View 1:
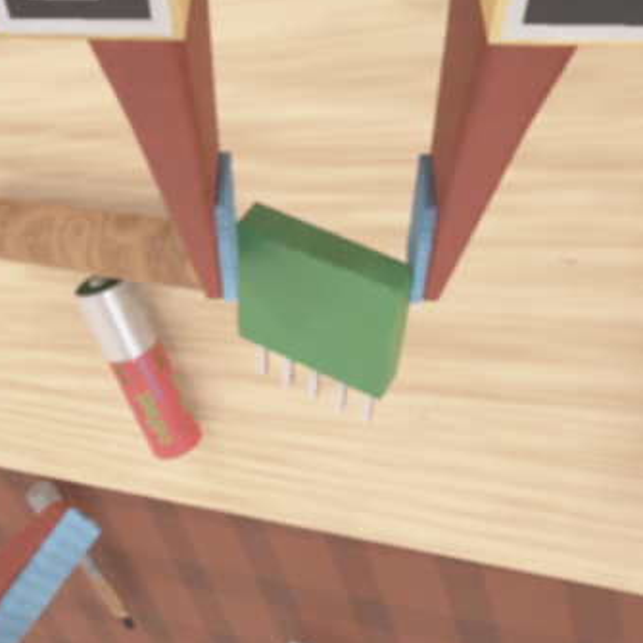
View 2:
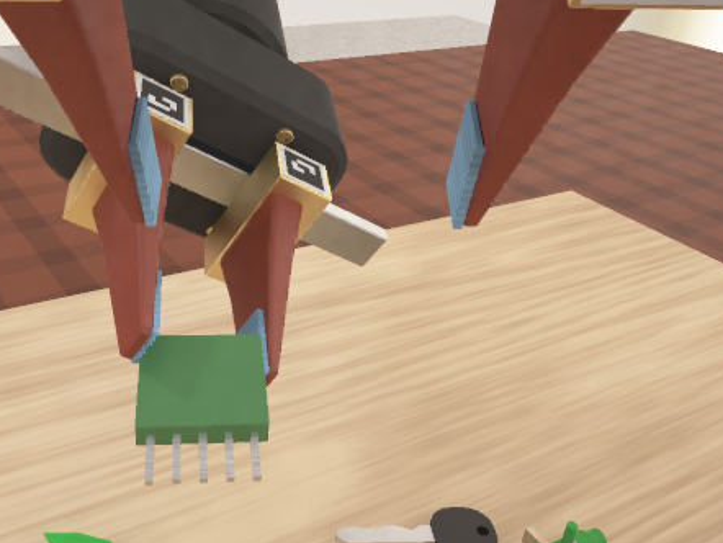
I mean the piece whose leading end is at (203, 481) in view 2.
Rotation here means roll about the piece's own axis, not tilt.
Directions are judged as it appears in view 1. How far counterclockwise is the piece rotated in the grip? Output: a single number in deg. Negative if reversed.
-28
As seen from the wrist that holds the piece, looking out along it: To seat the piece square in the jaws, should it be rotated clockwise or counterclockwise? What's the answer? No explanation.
counterclockwise
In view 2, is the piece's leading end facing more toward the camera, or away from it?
toward
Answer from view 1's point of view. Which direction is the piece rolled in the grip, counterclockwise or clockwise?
clockwise
